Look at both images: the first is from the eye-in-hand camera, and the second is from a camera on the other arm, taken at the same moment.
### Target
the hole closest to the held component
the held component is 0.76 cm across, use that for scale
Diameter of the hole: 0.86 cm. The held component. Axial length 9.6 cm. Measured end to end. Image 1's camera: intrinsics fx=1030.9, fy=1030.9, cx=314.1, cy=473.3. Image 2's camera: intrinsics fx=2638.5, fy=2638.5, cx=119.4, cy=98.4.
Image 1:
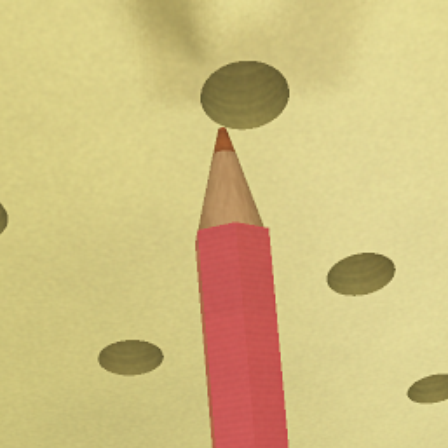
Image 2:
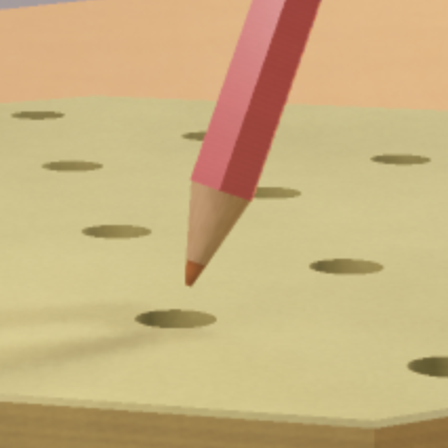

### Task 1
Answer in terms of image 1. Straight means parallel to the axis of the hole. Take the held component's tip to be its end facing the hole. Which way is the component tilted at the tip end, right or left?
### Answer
Right
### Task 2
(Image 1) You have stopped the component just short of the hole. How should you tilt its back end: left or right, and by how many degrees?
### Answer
Right, 2.7°
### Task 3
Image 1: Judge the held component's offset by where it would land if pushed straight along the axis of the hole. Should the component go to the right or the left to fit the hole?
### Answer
It should go to the right.
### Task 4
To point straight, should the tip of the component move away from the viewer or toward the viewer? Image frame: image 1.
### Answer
away
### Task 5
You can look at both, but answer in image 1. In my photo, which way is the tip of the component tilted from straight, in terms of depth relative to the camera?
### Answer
Toward the camera
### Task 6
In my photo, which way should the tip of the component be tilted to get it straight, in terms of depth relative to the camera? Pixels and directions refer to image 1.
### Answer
Away from the camera
